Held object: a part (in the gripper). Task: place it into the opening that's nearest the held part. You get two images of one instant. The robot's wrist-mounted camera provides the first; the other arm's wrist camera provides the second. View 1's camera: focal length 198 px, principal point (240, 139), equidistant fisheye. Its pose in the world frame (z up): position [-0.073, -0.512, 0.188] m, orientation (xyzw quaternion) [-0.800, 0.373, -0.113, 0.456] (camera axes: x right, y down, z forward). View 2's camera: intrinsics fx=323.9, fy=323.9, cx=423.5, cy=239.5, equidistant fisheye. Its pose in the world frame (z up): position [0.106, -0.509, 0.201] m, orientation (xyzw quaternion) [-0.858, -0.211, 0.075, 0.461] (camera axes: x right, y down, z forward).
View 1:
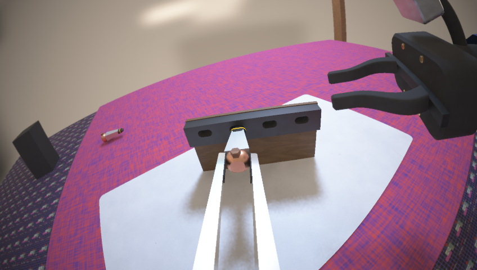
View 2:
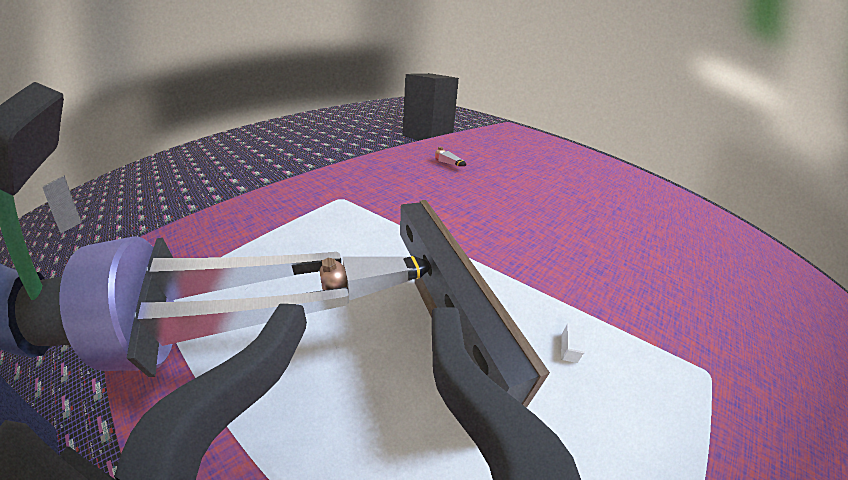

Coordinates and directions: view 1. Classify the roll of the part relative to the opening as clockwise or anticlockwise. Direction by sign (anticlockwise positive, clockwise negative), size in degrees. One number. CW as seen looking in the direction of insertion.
0
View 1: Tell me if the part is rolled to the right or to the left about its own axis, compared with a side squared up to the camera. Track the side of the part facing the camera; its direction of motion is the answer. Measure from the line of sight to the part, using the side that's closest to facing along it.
Left
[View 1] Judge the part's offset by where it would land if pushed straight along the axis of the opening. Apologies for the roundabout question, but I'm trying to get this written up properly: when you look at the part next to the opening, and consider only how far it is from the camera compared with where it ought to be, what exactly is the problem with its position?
It's too close to the camera
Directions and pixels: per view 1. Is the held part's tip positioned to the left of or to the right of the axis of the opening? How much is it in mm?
Right, 2 mm
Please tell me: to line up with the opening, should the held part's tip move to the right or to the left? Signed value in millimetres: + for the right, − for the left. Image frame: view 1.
-2
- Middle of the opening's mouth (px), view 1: (236, 129)
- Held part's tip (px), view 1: (238, 127)
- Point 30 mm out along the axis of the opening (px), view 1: (236, 144)
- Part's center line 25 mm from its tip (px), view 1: (238, 140)
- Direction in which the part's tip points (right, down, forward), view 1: [0.00, -0.56, 0.83]
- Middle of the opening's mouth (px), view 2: (427, 265)
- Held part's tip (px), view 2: (427, 265)
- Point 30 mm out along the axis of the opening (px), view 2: (380, 272)
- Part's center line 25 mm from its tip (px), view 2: (388, 271)
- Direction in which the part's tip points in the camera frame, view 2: [0.94, -0.13, 0.31]
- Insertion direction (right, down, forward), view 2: [0.94, -0.13, 0.31]
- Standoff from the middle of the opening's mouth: 1 mm
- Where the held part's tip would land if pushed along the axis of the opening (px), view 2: (428, 265)
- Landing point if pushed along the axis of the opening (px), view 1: (238, 127)
